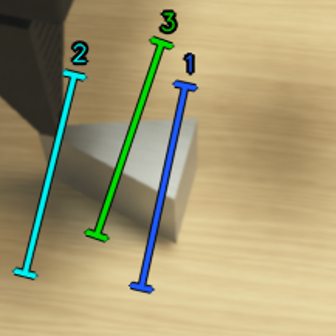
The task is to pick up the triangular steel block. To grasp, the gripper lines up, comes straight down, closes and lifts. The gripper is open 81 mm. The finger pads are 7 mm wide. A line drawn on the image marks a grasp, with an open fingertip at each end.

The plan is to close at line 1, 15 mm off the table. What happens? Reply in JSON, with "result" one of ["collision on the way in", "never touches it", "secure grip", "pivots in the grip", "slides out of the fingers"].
{"result": "secure grip"}
